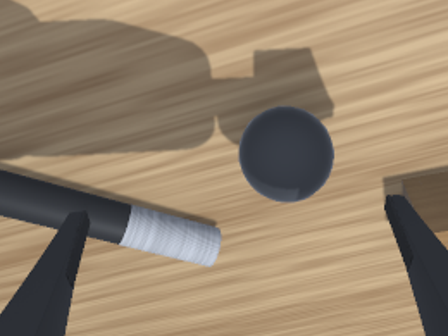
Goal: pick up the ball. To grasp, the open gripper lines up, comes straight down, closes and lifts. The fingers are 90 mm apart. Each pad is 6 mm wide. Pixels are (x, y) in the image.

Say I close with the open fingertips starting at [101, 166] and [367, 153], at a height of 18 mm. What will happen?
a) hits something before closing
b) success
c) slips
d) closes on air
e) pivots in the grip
b
